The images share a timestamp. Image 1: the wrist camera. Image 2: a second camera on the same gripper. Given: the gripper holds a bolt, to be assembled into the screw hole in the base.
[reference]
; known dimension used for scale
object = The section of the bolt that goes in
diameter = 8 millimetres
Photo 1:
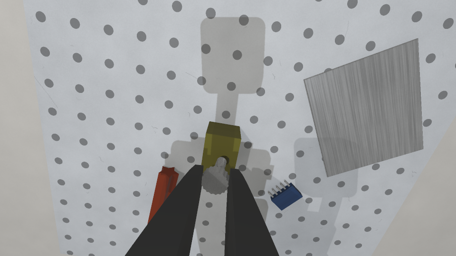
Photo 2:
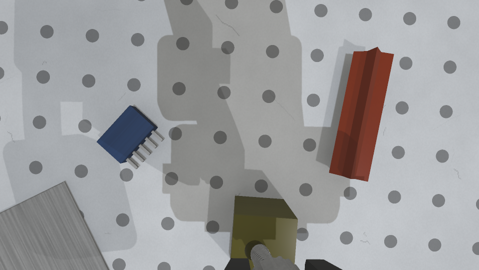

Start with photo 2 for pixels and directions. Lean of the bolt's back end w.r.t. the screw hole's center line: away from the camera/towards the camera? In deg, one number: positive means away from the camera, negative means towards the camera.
-2
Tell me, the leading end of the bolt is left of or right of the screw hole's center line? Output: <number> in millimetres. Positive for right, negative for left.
1.7
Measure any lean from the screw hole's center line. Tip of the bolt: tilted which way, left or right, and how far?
8° to the left
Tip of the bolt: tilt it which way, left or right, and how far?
8° to the right
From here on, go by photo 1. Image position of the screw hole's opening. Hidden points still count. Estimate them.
(223, 160)
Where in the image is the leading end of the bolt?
(221, 161)
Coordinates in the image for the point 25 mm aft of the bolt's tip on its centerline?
(215, 180)
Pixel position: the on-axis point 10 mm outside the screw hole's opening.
(223, 167)
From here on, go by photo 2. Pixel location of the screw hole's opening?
(254, 250)
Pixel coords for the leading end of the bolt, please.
(259, 253)
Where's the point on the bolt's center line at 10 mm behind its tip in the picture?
(265, 266)
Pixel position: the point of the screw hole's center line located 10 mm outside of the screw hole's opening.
(257, 264)
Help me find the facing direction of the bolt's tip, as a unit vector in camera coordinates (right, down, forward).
[-0.14, 0.05, 0.99]
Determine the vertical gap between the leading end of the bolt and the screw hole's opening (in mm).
1.6 mm
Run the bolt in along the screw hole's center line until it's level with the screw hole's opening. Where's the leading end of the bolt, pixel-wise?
(259, 251)
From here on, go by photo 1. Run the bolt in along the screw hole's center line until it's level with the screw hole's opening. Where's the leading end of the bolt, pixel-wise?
(221, 160)
